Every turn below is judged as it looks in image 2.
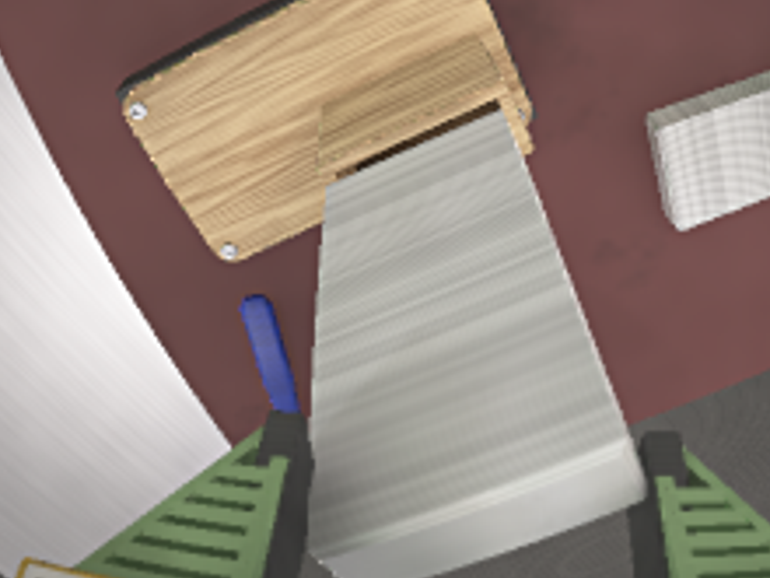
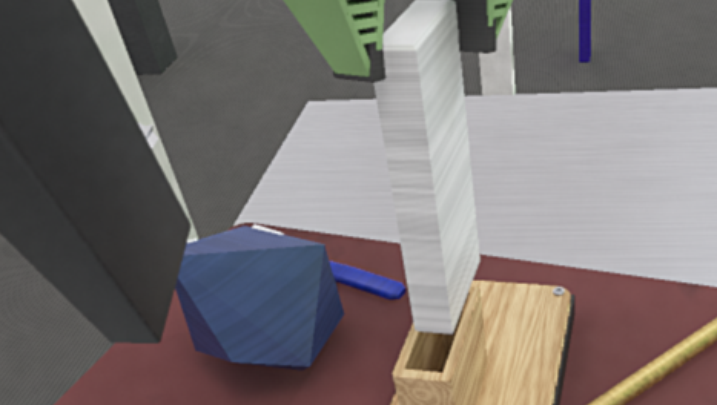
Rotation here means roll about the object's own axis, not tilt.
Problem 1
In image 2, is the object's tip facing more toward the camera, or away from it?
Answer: Away

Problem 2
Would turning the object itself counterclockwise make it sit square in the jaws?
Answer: No
